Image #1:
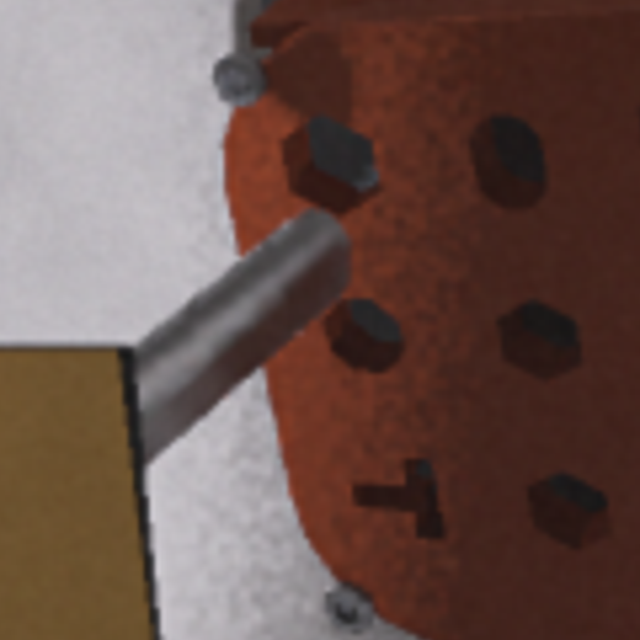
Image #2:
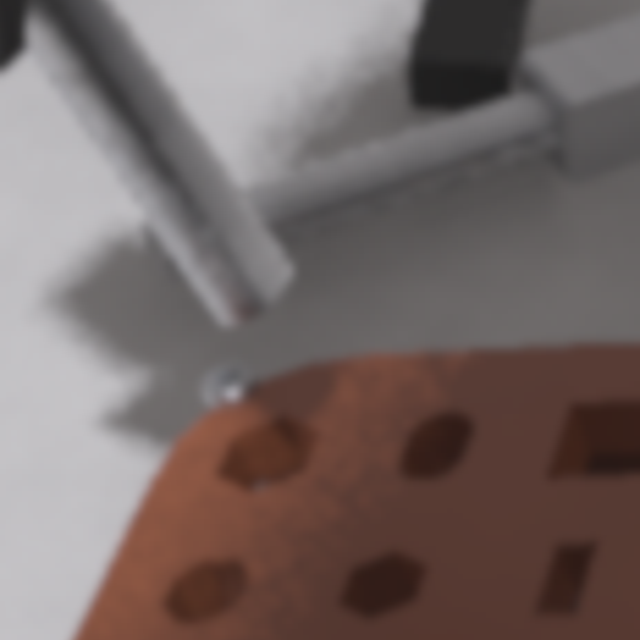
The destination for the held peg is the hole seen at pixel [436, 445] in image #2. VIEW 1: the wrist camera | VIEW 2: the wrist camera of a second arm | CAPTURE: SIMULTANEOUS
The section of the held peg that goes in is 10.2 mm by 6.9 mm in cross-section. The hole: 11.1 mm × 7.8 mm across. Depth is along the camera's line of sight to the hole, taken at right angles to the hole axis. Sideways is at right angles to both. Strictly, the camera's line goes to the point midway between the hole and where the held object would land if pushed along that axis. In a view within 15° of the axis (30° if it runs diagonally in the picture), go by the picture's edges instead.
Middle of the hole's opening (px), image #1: (508,163)
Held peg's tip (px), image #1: (319,254)
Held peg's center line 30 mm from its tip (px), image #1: (150,396)
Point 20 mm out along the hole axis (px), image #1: (452,242)
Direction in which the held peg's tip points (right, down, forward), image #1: [0.62, -0.33, 0.71]
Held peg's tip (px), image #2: (256,292)
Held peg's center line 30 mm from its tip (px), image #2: (100,68)
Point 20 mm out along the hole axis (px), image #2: (377,310)
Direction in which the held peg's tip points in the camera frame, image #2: [0.34, 0.70, 0.63]
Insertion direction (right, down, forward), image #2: [0.18, 0.72, 0.67]
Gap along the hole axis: 23.3 mm
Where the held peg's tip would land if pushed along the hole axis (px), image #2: (331,450)
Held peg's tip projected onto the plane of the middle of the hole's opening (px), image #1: (394,164)

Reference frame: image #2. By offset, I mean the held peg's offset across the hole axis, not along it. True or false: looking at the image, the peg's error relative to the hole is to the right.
False

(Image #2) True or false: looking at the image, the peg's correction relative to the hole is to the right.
True

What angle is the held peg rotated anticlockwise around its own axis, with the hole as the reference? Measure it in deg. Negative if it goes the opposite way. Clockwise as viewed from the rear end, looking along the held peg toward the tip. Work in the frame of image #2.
-14

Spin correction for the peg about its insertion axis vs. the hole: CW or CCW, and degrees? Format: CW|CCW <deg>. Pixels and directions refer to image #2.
CCW 14

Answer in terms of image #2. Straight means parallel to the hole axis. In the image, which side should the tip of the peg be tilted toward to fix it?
Left

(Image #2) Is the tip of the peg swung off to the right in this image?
Yes.

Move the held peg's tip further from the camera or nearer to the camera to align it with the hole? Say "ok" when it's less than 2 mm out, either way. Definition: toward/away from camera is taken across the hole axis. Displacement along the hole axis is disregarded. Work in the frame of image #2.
Nearer

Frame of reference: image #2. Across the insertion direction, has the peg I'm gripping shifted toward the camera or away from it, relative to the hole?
It has shifted away from the camera.

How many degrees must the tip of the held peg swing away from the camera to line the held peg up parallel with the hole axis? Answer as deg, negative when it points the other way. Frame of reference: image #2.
5

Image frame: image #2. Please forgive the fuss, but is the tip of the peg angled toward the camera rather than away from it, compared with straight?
Yes
